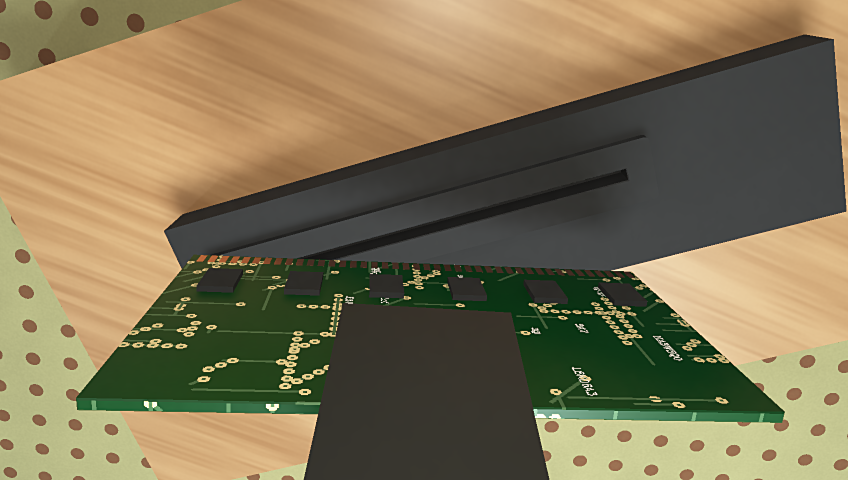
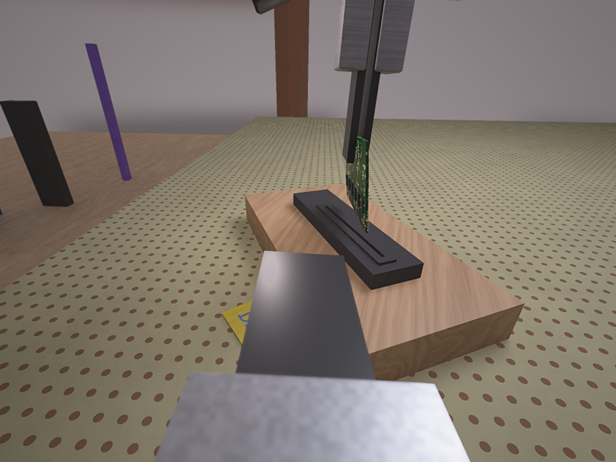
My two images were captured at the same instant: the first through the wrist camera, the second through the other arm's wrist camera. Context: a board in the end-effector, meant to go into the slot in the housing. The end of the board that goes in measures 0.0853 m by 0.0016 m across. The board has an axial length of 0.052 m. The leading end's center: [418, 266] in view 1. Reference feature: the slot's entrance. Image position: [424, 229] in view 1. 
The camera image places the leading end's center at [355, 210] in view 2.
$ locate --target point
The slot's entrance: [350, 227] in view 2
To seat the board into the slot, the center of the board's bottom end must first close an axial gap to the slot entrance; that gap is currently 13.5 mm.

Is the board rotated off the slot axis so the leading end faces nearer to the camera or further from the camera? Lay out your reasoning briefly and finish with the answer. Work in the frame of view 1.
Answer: Leading end at [418, 266]
10 mm back along its center line: [422, 285]
If it were straight, that would be at [416, 289]
The difference has a component of 4.4 px nearer to the camera
At about 4.99 px/mm, that's 4.4 / 4.99 = 0.9 mm
Its rear end leans asin(0.9 / 10) = 5° that way, so its leading end points further from the camera
Answer: Further

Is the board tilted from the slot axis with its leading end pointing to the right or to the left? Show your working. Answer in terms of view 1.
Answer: Leading end at [418, 266]
10 mm back along its center line: [422, 285]
If it were straight, that would be at [416, 289]
The difference has a component of 5.4 px to the right
At about 5.54 px/mm, that's 5.4 / 5.54 = 1.0 mm
Its rear end leans asin(1.0 / 10) = 6° that way, so its leading end points to the left
Answer: Left

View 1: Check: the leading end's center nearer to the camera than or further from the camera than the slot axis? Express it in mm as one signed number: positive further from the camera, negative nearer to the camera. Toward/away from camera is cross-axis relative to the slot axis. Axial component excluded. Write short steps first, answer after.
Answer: View 1: leading end at [418, 266], slot at [424, 229]
View 2: leading end at [355, 210], slot at [350, 227]
Let g be the gap along the axis, d the offset away from view 1's camera, and s the offset to the right in view 1
s ≈ -0.5 mm
In view 1 it looks 7.4 mm out along the axis: 0.36 g + 0.93 d = 7.4
In view 2 it looks 12.1 mm out along the axis: 0.9 g + 0.07 d + 0.44 s = 12.1
Solving: g = 13.5 mm, d = 2.7 mm
Answer: +2.7

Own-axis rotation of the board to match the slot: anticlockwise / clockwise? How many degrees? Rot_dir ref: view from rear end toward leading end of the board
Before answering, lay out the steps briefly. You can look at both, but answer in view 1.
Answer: Across its leading end, its midline runs from [205, 258] to [620, 274]
Matched to the slot, that would run from [220, 328] to [618, 204]
So it's rolled about 21° clockwise
Answer: Anticlockwise, 21 deg

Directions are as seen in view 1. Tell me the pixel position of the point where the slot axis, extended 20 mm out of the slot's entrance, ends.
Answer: [421, 268]

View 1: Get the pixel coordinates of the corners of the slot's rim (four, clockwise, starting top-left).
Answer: [241, 273], [620, 170], [622, 181], [245, 283]

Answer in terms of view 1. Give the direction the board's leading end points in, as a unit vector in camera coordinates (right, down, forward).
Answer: [-0.07, -0.29, 0.95]

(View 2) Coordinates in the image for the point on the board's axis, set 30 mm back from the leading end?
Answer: [355, 168]

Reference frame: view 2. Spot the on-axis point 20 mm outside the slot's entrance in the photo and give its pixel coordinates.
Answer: [352, 201]

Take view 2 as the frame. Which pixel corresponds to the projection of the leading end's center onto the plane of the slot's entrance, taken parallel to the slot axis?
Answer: [353, 227]

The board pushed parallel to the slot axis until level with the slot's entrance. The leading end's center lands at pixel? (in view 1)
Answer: [421, 241]

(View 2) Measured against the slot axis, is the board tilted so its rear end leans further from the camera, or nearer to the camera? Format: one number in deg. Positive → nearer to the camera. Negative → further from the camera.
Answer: -5

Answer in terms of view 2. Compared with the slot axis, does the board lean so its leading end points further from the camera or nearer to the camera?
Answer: Nearer

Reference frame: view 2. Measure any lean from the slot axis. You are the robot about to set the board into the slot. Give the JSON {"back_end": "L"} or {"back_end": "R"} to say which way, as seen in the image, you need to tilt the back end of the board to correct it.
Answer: {"back_end": "R"}

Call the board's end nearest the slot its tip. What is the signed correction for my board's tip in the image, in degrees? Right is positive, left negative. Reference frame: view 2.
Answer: -6°
